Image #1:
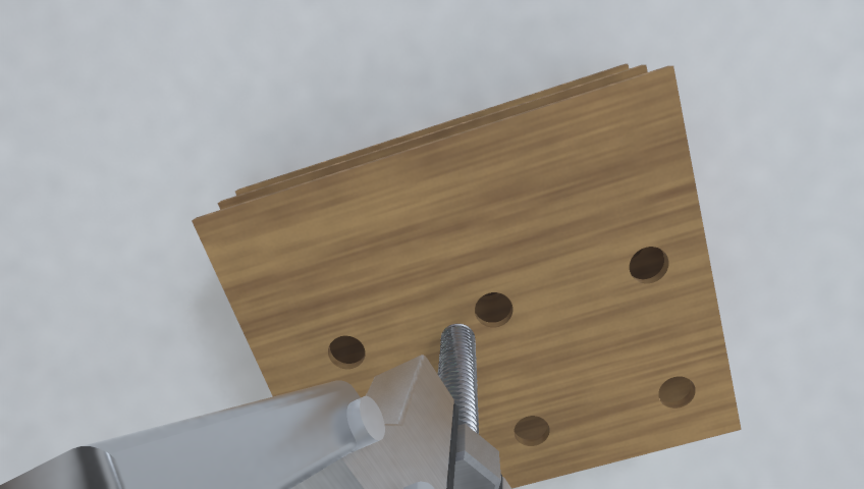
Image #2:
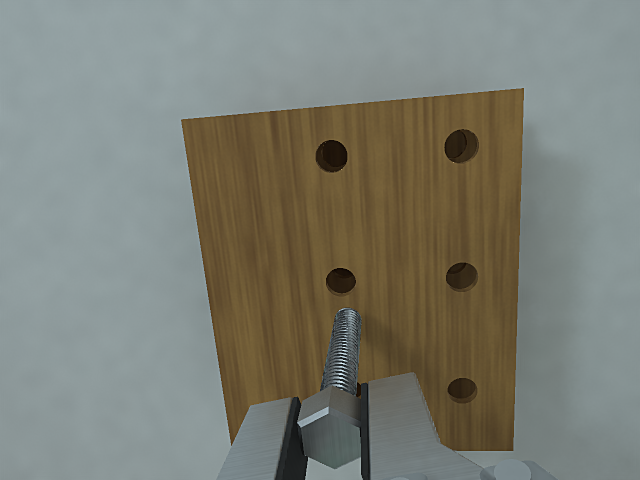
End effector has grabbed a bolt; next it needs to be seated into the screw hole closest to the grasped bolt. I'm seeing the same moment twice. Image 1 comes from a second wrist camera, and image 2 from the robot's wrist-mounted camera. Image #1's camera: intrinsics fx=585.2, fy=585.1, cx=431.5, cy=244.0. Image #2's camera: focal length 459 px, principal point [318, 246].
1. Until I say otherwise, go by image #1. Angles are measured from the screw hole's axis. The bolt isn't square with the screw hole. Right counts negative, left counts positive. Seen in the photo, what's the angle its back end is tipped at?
3°
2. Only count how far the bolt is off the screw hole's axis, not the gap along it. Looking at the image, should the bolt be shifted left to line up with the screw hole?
No
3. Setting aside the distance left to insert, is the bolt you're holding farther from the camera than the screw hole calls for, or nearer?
Farther
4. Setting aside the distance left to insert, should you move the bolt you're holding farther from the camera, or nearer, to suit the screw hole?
Nearer
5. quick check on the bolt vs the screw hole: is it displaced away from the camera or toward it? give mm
away from the camera, 3 mm
